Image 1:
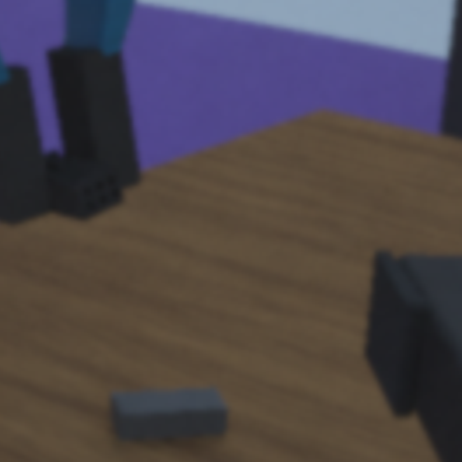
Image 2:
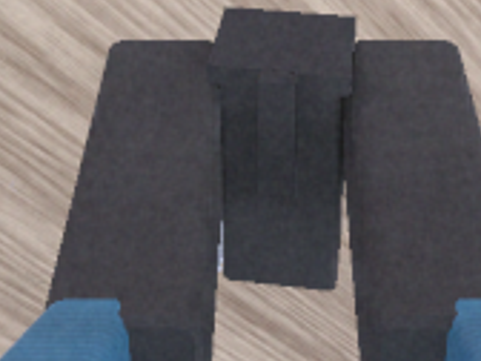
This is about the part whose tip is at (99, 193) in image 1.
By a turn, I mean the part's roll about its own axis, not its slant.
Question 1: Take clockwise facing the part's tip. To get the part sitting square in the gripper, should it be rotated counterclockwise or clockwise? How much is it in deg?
8° clockwise
